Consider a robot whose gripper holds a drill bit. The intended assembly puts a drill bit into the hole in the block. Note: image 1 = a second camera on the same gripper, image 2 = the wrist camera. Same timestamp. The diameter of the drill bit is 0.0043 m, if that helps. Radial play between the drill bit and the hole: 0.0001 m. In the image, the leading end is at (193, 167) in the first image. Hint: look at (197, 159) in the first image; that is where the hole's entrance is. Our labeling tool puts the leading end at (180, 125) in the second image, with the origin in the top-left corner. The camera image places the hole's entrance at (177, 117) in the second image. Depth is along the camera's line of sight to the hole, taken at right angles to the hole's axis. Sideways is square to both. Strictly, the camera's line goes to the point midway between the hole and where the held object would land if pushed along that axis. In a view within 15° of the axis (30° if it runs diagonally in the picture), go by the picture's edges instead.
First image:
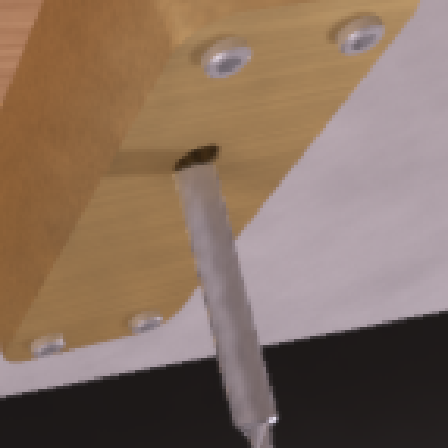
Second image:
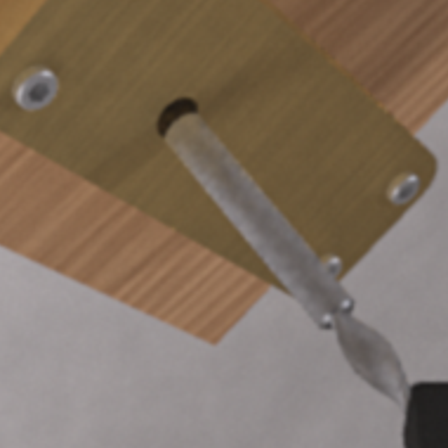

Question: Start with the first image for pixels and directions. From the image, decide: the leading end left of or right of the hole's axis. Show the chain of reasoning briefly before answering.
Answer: Leading end at (193, 167), hole at (197, 159)
Gap along the axis ≈ 0.5 mm
Pushed straight in, it lands at (191, 163)
Its miss has a component of 6.7 px left
Scale that way ≈ 10.21 px/mm
Offset = 6.7 / 10.21 = 0.7 mm
=> left
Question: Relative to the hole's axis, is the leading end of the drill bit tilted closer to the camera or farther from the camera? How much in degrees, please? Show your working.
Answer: If it were straight, the drill bit would be seen about 67° from end-on
It's seen about 76° from end-on
Its tail end leans 76 - 67 = 9° farther from the camera, so its leading end points closer to the camera
=> closer, 9°
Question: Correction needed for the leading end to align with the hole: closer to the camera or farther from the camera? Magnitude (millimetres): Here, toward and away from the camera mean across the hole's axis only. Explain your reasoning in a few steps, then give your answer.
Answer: The first image: leading end at (193, 167), hole at (197, 159)
The second image: leading end at (180, 125), hole at (177, 117)
Let g be the gap along the axis, d the offset away from the first image's camera, and s the offset to the right in the first image
s ≈ -0.7 mm
In the first image it looks 0.6 mm out along the axis: 0.92 g + 0.39 d = 0.6
In the second image it looks -0.4 mm across the axis (right is positive): 0.66 d + 0.75 s = -0.4
Solving: g = 0.6 mm, d = 0.2 mm
=> closer, 0.2 mm
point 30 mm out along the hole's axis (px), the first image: (314, 429)
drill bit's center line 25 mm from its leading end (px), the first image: (252, 409)
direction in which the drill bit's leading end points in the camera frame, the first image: [-0.23, -0.97, 0.06]
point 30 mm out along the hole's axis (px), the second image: (346, 308)
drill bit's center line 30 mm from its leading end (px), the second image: (360, 342)
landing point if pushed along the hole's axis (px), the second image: (177, 122)
